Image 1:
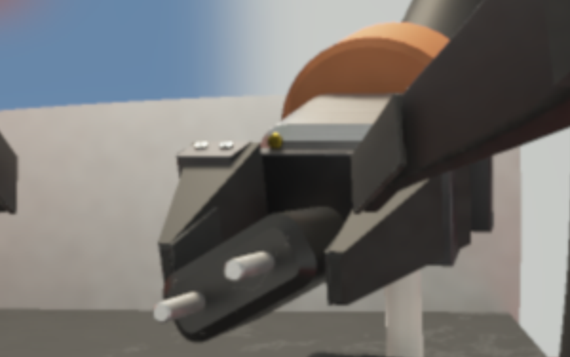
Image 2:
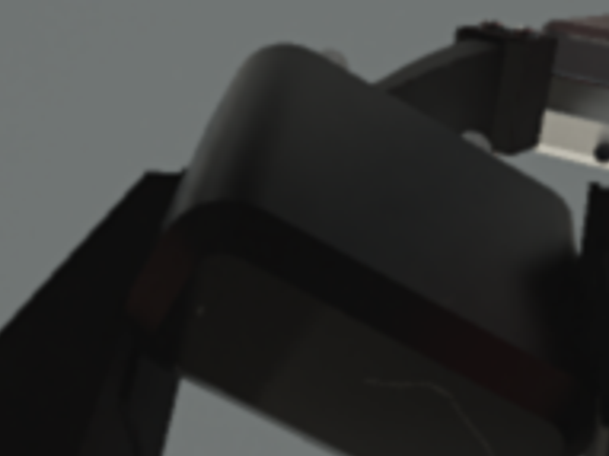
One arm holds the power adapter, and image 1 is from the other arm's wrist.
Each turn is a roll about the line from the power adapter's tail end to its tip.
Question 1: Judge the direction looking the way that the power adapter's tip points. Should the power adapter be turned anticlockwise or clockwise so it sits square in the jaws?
anticlockwise

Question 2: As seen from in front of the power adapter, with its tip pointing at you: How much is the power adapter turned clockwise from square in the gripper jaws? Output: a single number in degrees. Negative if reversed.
-31

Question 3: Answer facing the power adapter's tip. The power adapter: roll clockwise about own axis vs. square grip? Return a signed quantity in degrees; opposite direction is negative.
-31
